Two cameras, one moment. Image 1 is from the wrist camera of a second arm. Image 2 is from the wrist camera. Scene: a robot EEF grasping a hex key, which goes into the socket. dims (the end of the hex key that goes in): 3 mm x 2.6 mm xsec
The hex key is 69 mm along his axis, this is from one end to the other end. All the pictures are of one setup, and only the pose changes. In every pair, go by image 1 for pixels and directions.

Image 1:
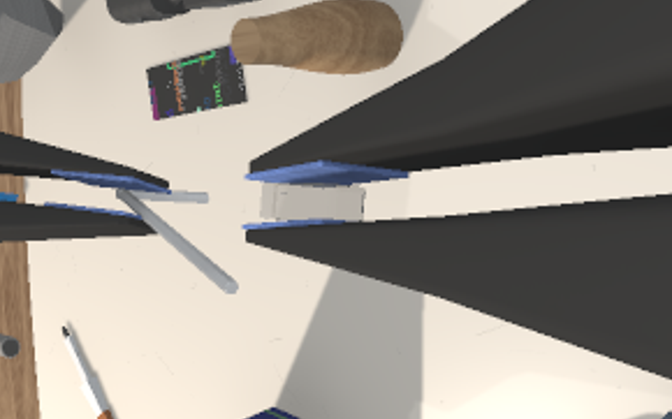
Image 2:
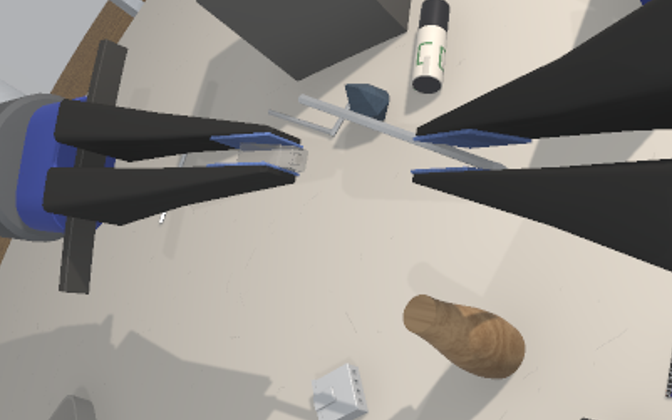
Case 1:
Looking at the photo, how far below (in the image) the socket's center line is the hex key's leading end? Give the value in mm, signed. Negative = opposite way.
17.5

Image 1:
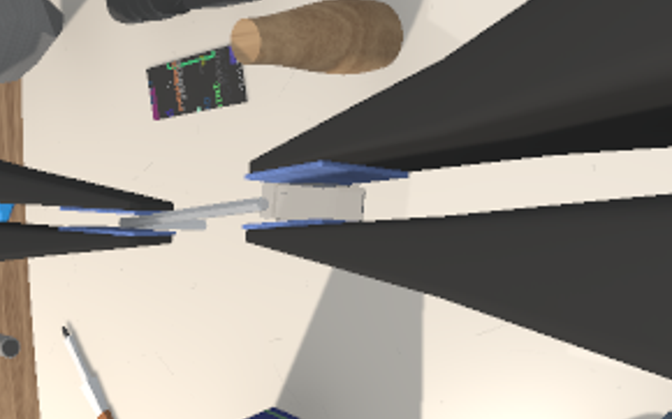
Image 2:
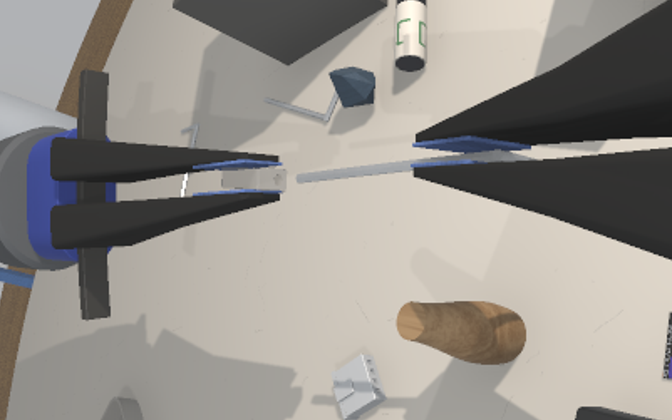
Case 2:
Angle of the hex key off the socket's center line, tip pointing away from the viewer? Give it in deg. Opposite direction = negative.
4
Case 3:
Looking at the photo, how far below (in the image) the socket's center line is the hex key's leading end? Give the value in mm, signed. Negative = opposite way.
0.7

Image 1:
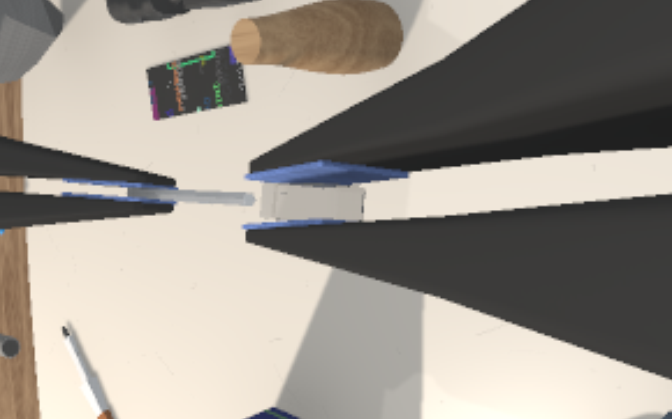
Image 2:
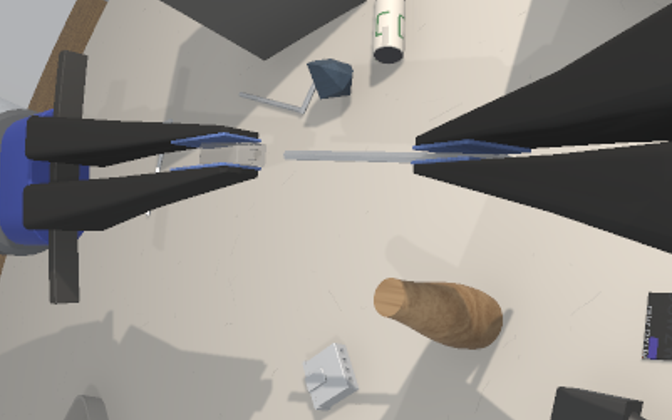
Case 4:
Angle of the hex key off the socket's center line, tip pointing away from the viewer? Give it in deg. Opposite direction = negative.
0
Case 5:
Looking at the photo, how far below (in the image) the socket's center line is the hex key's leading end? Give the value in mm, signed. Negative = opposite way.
0.0

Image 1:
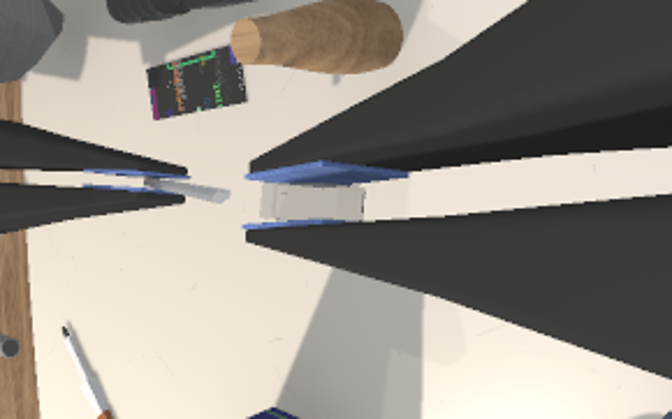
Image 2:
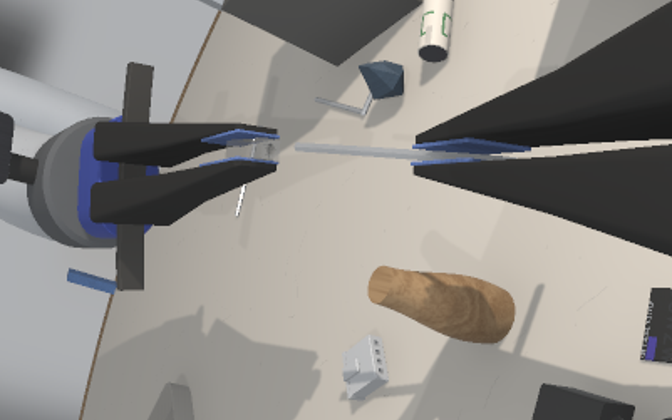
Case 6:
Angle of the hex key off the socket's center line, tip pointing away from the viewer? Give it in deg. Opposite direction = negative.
-9
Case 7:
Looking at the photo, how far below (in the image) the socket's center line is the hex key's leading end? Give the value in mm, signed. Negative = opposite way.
-0.1

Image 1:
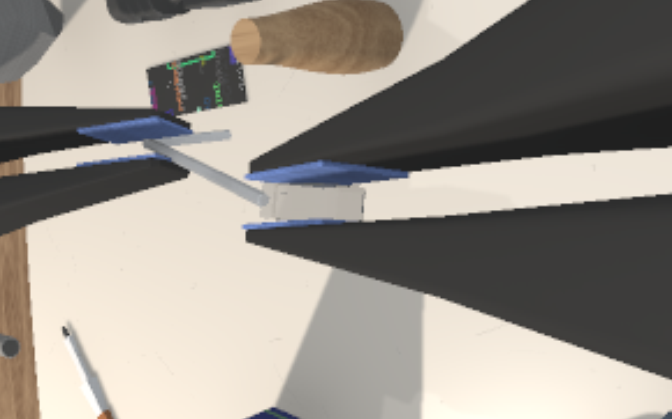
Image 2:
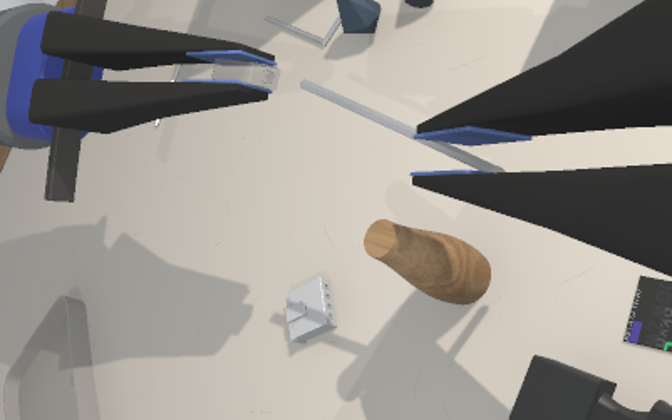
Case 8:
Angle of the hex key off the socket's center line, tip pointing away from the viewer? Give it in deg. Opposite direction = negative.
0
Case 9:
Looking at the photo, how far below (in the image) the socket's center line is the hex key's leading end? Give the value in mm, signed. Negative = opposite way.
0.0
